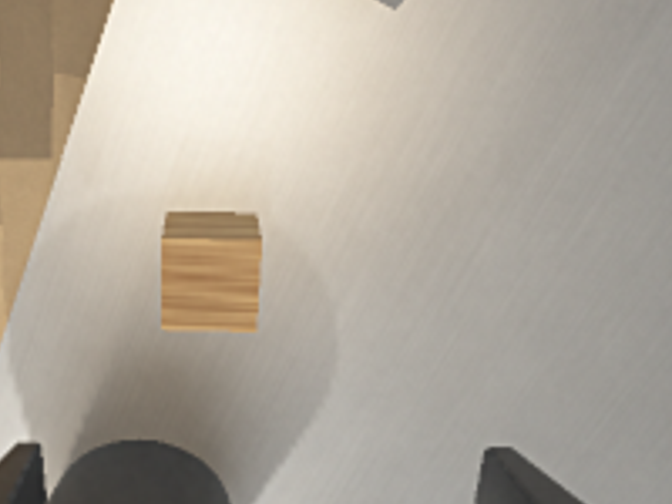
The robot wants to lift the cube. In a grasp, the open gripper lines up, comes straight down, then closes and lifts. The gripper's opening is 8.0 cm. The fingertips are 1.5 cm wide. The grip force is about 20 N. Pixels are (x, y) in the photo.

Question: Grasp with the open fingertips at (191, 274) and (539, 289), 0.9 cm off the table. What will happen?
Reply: A finger hits the cube on the way in.
